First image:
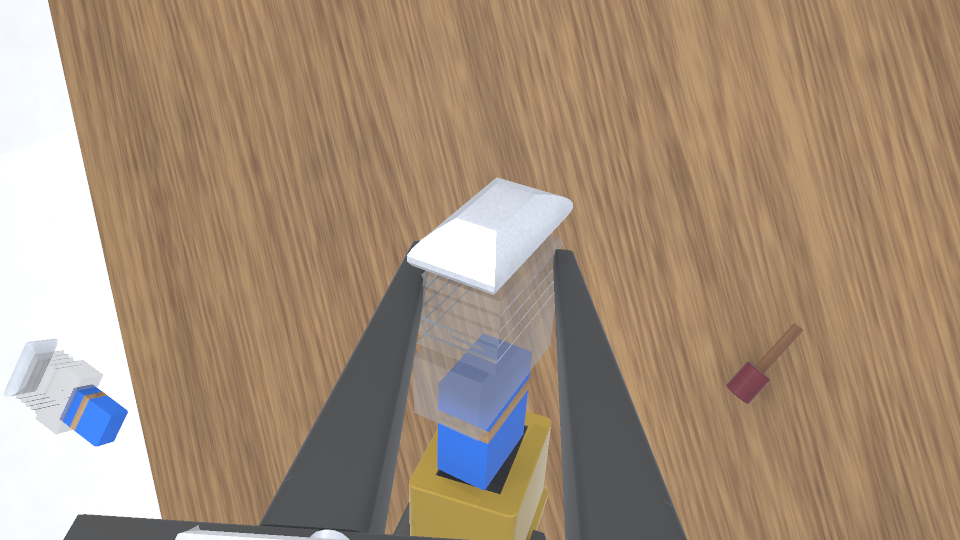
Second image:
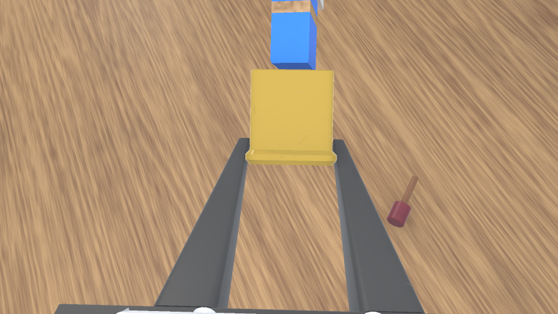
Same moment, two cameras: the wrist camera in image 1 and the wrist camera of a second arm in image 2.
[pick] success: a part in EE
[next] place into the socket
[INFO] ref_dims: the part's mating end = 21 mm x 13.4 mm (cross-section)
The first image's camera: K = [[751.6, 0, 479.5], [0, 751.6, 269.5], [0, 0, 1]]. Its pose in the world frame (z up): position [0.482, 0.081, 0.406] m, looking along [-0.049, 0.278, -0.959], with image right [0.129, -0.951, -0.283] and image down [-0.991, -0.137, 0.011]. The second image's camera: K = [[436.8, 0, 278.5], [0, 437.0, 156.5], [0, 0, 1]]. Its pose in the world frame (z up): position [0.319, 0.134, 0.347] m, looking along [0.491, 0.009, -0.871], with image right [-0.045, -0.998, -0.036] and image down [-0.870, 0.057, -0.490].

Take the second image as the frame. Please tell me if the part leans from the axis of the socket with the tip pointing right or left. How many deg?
0.6 deg left

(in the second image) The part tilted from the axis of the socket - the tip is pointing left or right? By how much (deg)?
0.6 deg left

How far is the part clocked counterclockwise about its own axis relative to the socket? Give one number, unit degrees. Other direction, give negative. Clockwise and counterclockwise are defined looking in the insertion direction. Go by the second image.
-9.8

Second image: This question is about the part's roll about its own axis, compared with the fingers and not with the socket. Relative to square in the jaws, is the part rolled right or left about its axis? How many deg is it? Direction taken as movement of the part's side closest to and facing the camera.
26.2 deg left

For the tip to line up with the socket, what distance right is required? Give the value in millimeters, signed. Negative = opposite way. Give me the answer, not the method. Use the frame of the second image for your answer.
-1

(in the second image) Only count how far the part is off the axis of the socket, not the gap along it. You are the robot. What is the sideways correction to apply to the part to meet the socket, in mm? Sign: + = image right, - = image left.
-1 mm

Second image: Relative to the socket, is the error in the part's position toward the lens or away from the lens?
Toward the lens

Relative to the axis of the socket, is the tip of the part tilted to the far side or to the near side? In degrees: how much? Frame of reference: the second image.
0.8 deg to the far side
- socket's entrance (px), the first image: [483, 449]
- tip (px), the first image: [481, 453]
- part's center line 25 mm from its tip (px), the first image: [485, 380]
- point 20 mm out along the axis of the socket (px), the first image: [486, 392]
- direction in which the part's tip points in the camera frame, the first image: [-0.04, 0.82, 0.57]
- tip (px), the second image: [294, 67]
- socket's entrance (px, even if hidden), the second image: [292, 77]
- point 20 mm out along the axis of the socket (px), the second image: [293, 24]
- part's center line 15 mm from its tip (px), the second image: [295, 26]
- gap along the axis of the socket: 3 mm
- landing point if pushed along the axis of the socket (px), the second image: [294, 75]
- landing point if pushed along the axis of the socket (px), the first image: [480, 461]

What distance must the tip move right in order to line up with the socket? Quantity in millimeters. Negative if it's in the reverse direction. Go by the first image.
+1

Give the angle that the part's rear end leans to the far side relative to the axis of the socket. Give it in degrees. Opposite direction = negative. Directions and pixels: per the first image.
-1.0
